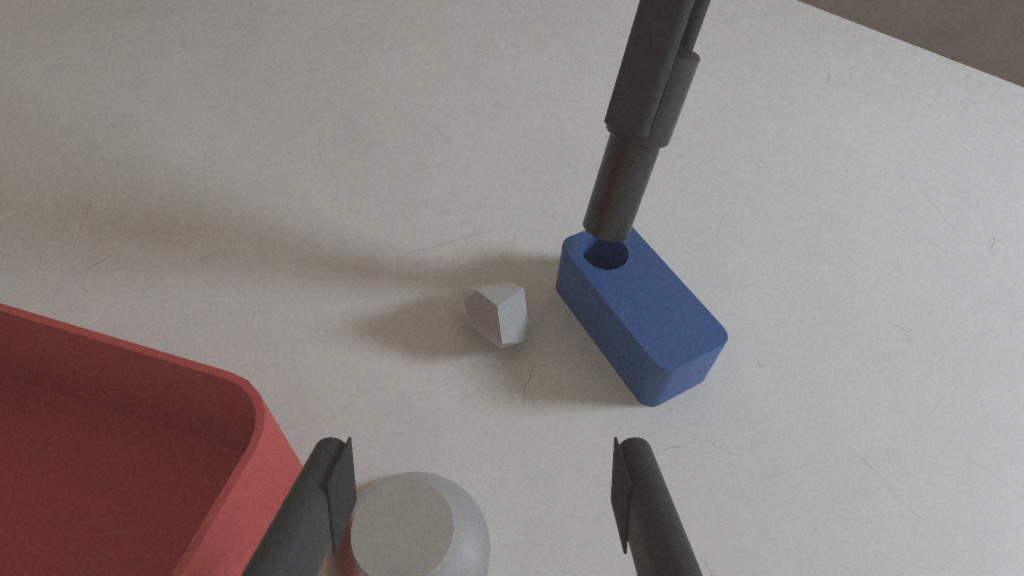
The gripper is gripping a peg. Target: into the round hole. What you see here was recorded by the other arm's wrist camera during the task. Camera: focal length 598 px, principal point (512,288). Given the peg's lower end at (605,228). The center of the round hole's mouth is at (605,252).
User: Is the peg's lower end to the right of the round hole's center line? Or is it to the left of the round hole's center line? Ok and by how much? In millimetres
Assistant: 2.5 mm left
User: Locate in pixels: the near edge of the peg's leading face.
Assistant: (603,240)
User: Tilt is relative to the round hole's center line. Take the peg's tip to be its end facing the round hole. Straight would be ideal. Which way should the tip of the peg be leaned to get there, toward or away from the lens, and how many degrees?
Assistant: Away from the lens, 17°
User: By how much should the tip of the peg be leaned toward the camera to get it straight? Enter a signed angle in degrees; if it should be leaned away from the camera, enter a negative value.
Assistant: -17°
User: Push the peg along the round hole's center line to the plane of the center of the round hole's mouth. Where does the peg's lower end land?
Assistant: (600,249)
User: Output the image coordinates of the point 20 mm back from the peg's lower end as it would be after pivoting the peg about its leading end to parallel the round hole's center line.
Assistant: (613,195)
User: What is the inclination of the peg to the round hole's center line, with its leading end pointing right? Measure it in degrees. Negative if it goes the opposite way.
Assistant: -4
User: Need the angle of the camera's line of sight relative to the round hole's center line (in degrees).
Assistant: 43
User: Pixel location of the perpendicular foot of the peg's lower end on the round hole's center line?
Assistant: (610,231)
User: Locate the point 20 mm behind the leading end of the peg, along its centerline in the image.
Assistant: (619,188)
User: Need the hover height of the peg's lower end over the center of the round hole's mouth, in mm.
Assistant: 13.9
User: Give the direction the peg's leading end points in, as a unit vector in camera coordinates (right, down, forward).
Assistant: [-0.19, 0.79, 0.58]
